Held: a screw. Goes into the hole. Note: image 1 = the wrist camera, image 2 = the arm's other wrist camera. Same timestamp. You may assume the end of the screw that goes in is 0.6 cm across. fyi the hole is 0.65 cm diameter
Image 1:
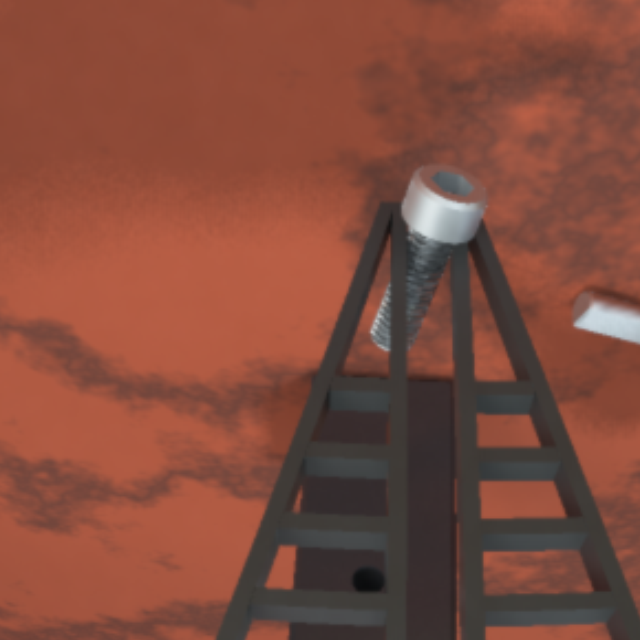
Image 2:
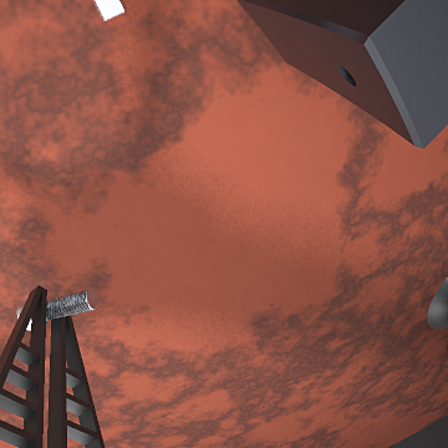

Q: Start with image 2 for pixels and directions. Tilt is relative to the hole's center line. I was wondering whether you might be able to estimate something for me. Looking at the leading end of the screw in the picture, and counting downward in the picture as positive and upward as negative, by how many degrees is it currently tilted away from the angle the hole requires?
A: +20°
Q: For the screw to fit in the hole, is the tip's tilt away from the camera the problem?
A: No
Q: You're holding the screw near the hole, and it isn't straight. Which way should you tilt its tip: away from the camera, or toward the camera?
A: away
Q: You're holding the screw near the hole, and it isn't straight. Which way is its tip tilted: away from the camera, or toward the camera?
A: toward
